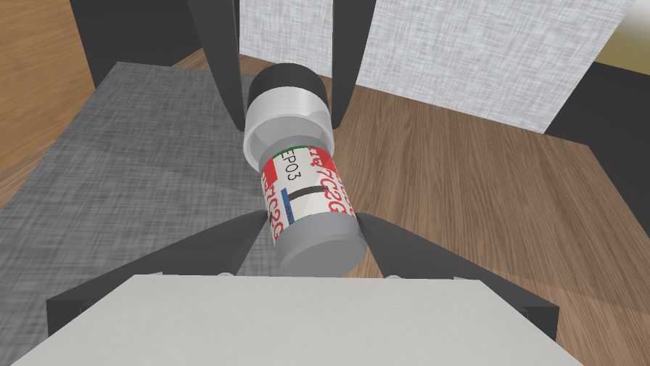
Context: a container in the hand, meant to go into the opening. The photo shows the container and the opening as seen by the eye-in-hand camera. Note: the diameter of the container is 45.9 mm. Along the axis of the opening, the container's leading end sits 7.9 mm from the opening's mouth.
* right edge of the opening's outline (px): (328, 149)
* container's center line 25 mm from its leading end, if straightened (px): (295, 191)
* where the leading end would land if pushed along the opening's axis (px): (293, 152)
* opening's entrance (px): (289, 150)

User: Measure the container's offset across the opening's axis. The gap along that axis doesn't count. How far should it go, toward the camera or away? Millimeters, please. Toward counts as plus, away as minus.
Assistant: +2.2 mm

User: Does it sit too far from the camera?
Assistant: Yes.
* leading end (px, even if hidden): (294, 161)

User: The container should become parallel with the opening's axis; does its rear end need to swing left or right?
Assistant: left

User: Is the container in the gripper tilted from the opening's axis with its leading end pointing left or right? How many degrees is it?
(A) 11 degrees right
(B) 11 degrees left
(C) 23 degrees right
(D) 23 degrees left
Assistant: B
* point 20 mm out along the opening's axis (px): (290, 172)
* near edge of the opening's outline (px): (288, 119)
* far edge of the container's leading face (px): (294, 182)

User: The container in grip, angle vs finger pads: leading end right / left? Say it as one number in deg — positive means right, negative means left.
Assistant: -15
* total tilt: 11 degrees
